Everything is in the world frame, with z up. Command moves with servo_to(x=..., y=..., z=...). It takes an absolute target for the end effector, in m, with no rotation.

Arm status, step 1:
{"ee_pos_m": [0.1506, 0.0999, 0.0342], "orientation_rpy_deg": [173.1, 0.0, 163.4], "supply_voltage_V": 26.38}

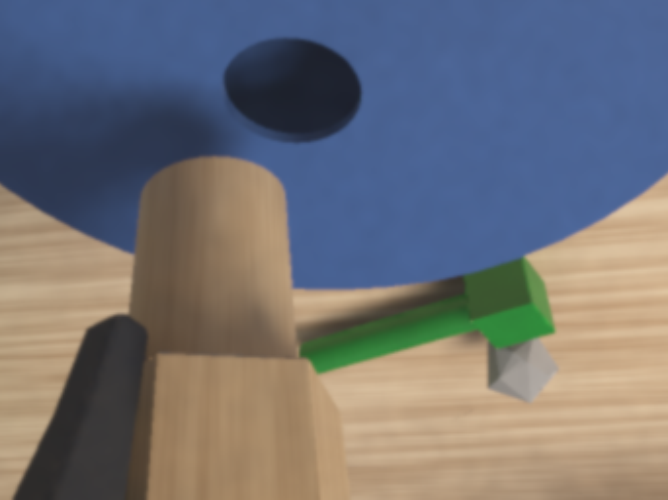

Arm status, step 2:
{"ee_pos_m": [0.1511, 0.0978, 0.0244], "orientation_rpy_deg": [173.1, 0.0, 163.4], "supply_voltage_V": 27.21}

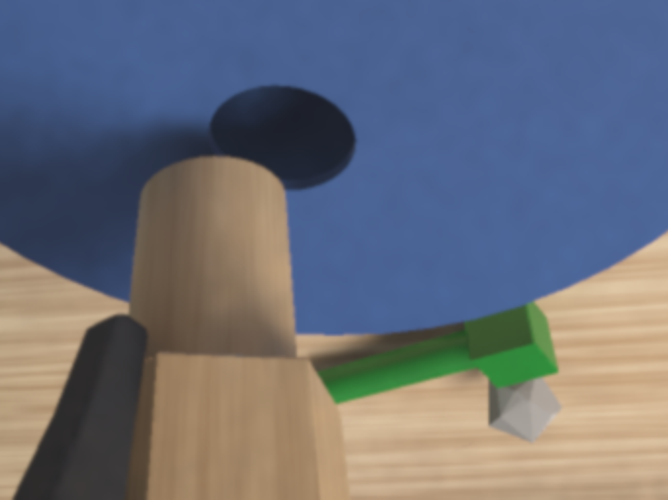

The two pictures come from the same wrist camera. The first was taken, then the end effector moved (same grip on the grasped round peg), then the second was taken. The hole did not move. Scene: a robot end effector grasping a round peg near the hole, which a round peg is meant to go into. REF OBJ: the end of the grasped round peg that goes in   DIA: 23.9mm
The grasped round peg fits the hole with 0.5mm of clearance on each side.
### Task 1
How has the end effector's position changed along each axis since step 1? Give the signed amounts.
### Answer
[0.0005, -0.0021, -0.0098]

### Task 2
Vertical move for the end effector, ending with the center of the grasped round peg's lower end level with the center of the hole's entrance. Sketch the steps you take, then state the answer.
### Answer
Now at [0.1511, 0.0978, 0.0244]
Move by [0.0000, 0.0000, -0.0073]
x: 0.1511 + 0.0000 = 0.1511
y: 0.0978 + 0.0000 = 0.0978
z: 0.0244 - 0.0073 = 0.0171
Answer: servo_to(x=0.1511, y=0.0978, z=0.0171)
